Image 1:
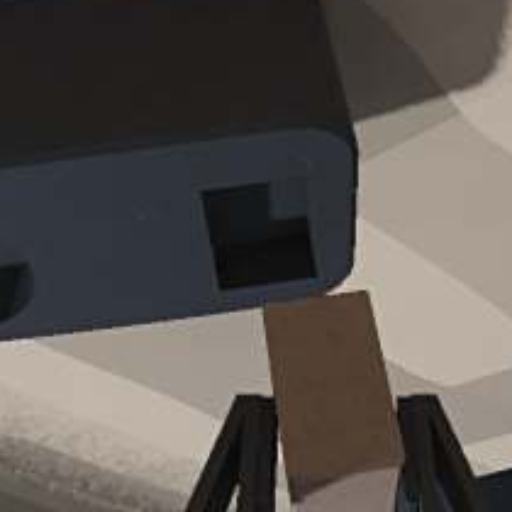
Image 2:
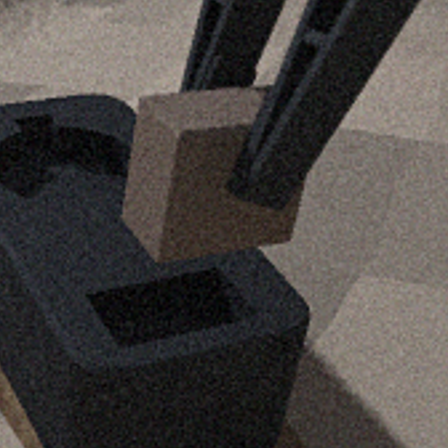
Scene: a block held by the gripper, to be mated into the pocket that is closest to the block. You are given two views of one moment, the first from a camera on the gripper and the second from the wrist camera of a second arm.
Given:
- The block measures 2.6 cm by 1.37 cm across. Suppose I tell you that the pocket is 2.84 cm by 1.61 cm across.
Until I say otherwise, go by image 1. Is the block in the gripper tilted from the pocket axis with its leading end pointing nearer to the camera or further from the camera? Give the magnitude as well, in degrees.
further, 2 deg

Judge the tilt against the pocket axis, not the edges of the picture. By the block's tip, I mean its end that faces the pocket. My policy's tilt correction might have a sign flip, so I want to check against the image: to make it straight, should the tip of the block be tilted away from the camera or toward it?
The tip should be tilted toward the camera.

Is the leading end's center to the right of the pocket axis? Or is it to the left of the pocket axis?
right

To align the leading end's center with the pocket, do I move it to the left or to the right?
left

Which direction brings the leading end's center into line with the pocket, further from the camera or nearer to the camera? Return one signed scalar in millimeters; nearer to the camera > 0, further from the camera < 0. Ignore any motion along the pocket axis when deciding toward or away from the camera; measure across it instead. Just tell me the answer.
-1

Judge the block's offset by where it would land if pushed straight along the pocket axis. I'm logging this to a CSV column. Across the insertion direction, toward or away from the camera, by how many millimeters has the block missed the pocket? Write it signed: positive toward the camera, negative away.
1

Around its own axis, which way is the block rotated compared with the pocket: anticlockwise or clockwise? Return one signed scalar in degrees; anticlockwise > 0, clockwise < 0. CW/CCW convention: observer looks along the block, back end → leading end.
0
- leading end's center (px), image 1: x=316, y=342
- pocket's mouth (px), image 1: x=263, y=238
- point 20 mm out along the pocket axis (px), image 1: x=283, y=357
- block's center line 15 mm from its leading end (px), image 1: x=334, y=440
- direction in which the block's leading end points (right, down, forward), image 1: [-0.16, -0.74, 0.66]
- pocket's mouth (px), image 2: x=172, y=305
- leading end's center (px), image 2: x=206, y=233
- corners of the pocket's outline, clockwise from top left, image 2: x=84, y=294, x=218, y=266, x=260, y=316, x=120, y=348
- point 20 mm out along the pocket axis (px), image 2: x=186, y=216
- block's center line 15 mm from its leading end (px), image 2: x=221, y=157
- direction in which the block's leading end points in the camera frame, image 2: [-0.12, 0.84, 0.53]
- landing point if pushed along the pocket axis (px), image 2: x=191, y=319
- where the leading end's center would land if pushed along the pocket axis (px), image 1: x=294, y=227
